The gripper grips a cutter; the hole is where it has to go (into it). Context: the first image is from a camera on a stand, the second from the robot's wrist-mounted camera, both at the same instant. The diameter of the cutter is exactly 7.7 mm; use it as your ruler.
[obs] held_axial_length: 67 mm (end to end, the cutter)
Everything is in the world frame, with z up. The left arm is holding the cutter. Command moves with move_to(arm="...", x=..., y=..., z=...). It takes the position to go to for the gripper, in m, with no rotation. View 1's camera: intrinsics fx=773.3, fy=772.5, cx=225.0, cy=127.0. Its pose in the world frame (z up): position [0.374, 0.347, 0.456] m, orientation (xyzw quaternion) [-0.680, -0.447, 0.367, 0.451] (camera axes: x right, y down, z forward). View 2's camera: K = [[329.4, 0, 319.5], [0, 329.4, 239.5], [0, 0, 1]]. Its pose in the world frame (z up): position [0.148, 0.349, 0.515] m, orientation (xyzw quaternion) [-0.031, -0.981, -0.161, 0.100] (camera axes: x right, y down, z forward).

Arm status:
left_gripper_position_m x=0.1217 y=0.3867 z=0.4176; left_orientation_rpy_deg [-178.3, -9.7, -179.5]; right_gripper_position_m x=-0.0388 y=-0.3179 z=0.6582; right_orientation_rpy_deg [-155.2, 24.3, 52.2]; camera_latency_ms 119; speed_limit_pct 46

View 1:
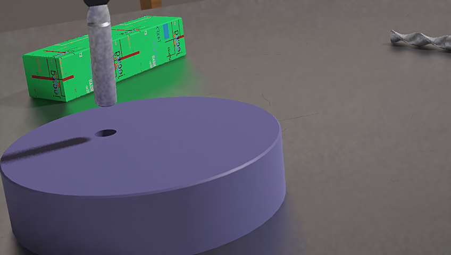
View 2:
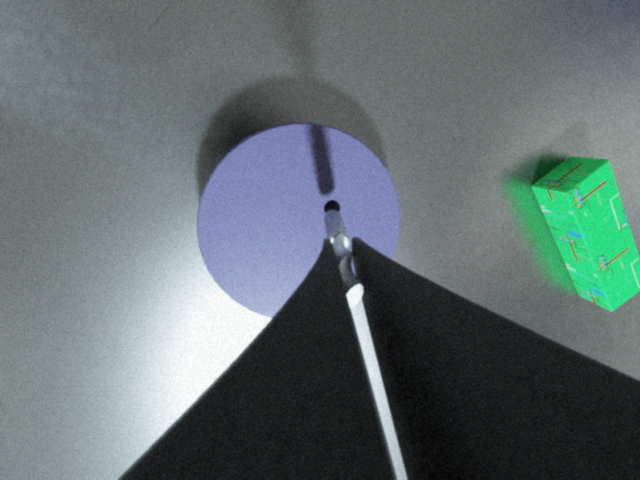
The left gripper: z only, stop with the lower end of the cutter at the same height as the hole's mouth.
move_to(arm="left", x=0.1217, y=0.3867, z=0.4060)
